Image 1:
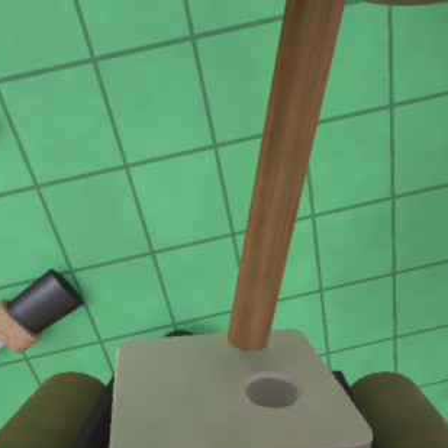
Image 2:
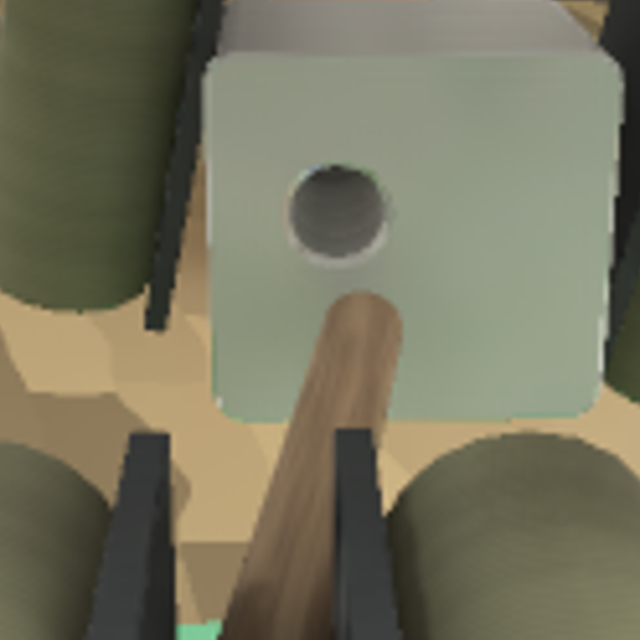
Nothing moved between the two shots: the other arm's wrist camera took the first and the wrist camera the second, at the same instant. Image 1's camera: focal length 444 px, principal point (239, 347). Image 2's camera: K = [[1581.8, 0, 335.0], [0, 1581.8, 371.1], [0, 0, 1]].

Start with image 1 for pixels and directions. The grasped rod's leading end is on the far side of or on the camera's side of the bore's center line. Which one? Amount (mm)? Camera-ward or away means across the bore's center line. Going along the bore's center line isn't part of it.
far side, 5.5 mm

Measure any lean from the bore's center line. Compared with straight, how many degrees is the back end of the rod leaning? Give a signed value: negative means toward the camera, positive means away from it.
+2°

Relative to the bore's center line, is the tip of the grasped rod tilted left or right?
left

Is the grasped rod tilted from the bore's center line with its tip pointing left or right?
left

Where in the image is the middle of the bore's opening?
(272, 388)

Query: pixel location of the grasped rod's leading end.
(247, 342)

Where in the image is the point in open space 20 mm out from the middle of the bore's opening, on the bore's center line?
(288, 188)

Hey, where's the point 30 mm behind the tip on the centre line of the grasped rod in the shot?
(311, 21)

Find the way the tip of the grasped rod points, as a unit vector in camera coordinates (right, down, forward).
[-0.17, 0.87, 0.47]

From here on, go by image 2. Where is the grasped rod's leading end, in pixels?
(363, 327)

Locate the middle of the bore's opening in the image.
(337, 214)

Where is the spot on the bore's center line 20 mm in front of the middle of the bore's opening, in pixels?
(351, 342)

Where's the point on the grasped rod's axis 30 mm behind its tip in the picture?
(294, 586)

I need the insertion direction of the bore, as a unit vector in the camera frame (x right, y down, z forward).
[-0.03, -0.39, 0.92]

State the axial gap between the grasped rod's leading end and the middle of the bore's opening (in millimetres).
2.2 mm

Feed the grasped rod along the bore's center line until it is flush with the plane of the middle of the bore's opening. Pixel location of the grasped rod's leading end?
(361, 313)

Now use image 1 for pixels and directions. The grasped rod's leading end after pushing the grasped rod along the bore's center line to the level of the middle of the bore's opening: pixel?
(246, 359)

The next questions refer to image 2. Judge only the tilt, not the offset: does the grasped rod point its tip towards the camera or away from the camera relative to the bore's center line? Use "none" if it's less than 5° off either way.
none

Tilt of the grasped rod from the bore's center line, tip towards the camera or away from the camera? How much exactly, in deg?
away, 1°
